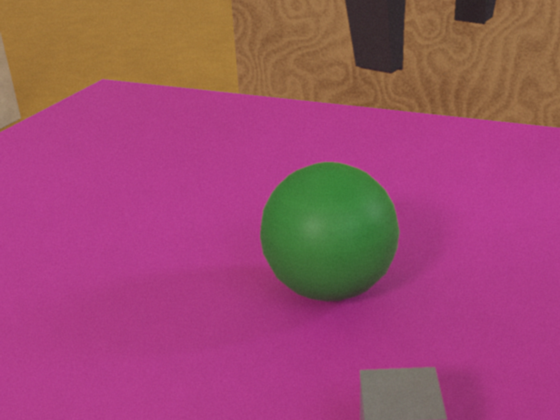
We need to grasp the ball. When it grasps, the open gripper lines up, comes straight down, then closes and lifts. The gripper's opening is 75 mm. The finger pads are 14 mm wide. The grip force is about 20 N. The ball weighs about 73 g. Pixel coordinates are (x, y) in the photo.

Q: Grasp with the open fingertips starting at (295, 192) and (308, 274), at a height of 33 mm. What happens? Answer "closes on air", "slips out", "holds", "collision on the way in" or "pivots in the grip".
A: holds
